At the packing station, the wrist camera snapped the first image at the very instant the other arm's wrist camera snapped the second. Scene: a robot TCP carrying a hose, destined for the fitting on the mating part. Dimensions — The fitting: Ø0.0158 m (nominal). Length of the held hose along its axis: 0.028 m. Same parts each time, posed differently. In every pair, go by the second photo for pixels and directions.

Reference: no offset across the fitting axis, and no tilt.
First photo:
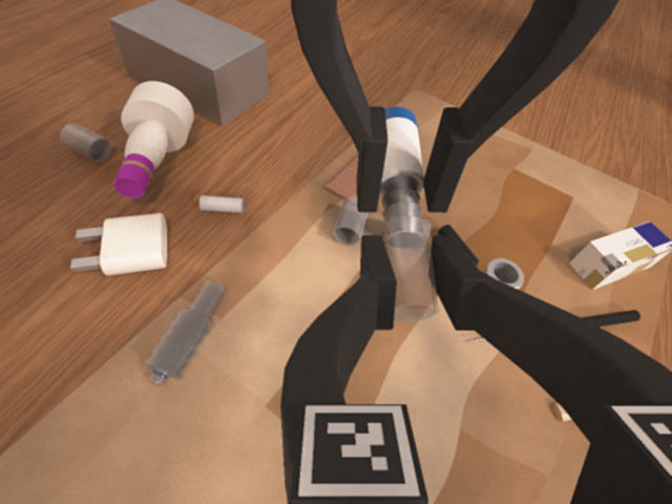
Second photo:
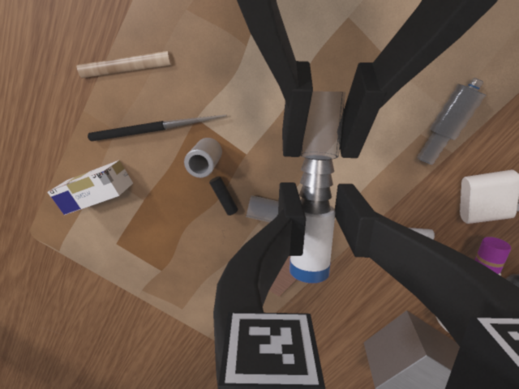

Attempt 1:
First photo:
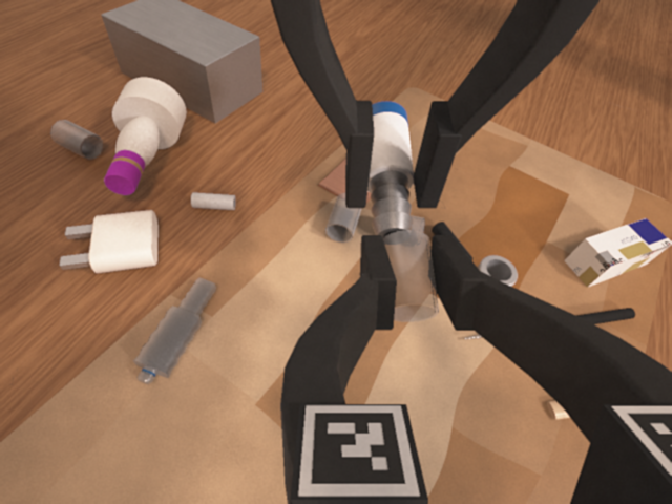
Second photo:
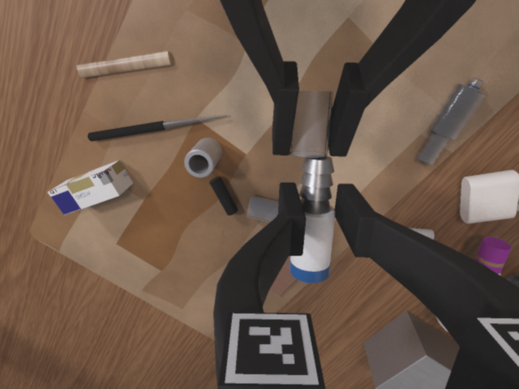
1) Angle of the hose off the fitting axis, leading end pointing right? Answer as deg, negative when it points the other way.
0

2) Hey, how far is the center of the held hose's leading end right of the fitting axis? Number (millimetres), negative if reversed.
-5

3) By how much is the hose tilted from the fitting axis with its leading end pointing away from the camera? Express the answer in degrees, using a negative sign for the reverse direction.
0

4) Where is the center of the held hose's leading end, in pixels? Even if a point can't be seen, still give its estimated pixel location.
(307, 154)

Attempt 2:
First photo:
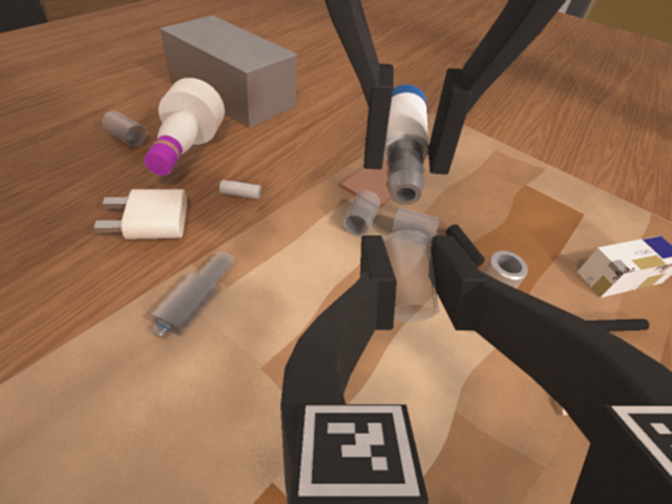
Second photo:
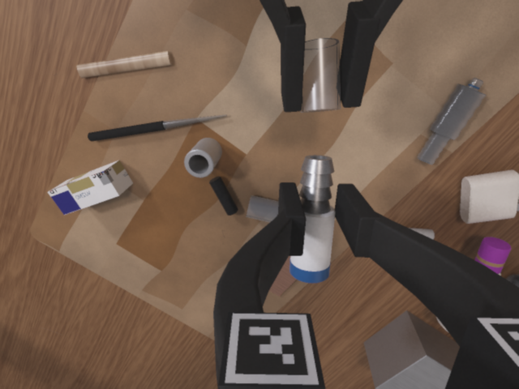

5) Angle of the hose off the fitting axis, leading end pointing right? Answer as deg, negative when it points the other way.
+6

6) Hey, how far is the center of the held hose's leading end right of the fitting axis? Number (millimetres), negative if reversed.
-1

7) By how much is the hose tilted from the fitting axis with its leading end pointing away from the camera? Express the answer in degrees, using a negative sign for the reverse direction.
-6

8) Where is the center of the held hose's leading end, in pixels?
(320, 110)

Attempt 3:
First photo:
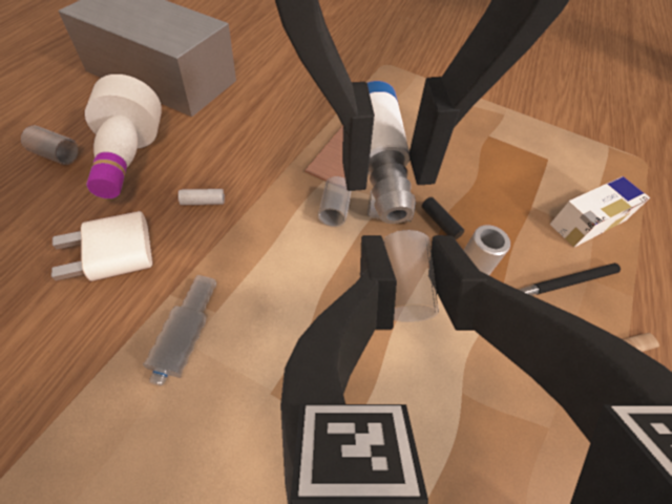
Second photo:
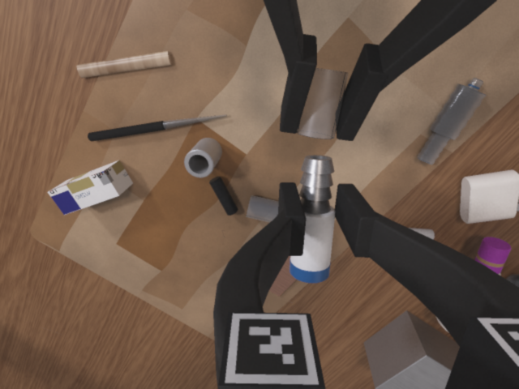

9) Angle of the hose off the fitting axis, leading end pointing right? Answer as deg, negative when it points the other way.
-7

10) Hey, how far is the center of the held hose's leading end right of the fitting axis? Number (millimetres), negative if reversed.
-3

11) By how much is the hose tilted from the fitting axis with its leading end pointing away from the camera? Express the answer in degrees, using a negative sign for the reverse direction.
+1

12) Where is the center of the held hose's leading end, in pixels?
(314, 135)

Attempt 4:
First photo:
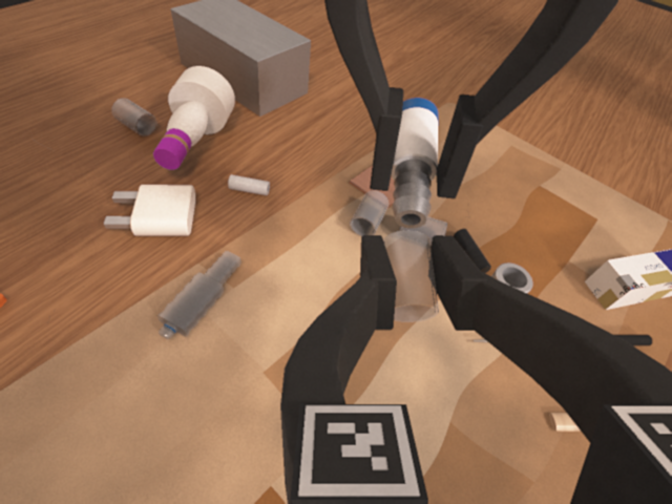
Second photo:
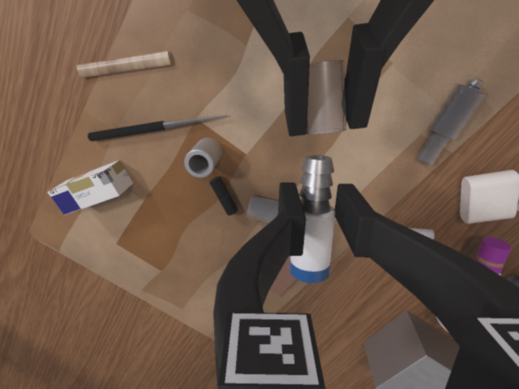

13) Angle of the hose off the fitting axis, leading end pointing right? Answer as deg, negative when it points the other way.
+8

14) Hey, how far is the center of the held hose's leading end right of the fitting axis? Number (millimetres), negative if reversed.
+2

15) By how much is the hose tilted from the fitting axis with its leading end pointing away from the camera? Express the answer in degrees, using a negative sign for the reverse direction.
-1

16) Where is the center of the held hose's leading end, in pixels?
(325, 131)

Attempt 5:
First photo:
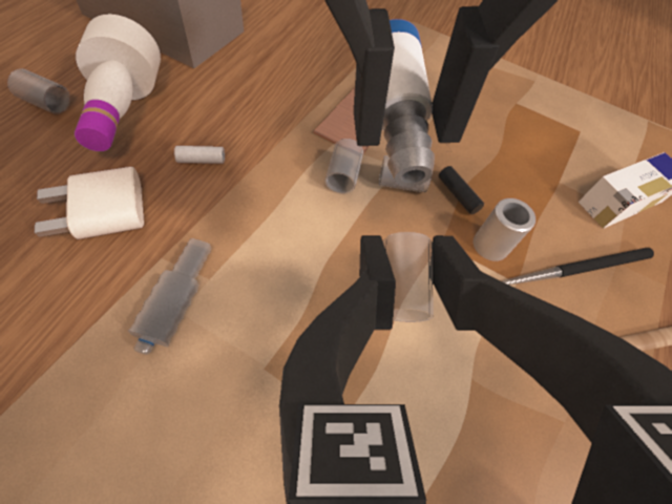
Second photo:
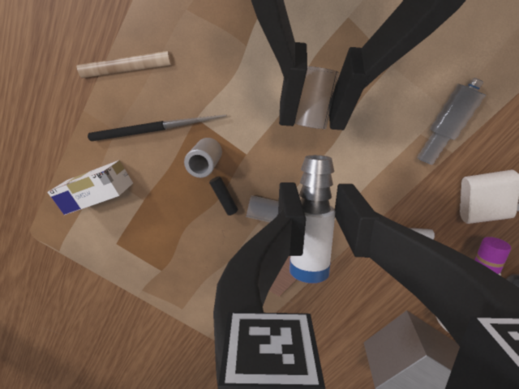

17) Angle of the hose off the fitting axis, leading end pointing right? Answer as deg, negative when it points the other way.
-8

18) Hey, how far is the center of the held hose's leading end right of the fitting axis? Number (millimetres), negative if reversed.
-6

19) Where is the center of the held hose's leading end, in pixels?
(309, 125)
